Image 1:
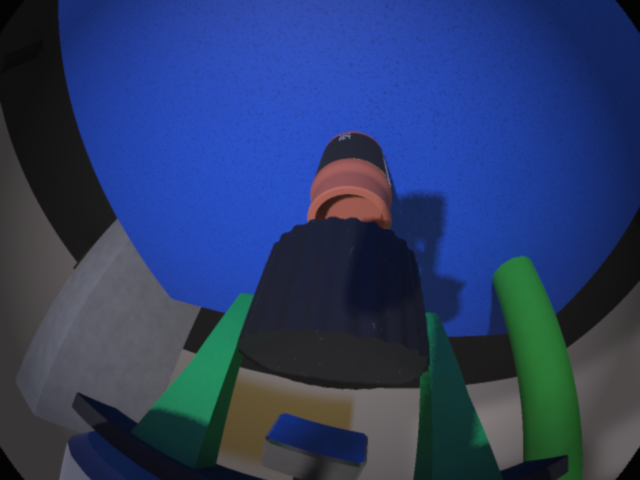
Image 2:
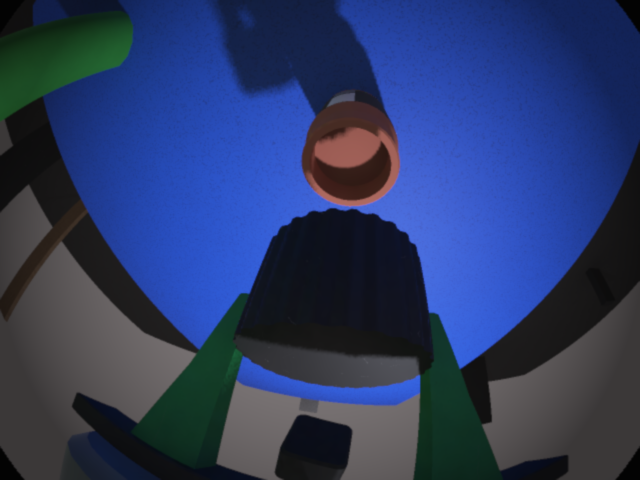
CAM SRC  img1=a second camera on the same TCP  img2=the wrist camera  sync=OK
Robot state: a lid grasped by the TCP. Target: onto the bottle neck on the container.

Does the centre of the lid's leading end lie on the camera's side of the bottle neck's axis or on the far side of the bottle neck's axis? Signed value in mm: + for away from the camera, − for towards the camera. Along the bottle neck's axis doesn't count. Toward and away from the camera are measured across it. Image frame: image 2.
+15
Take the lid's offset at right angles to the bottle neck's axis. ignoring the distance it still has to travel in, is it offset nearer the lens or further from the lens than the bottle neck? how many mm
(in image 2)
further from the lens, 15 mm
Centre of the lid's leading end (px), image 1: (342, 276)
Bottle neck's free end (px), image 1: (349, 223)
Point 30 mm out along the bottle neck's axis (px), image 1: (345, 269)
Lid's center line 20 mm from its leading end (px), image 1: (336, 332)
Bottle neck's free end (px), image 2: (350, 166)
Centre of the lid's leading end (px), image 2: (342, 271)
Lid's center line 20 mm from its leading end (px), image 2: (336, 328)
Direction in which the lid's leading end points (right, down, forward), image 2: [0.14, -0.68, 0.72]
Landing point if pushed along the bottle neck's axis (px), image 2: (349, 194)
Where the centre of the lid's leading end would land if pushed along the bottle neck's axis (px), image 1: (349, 199)
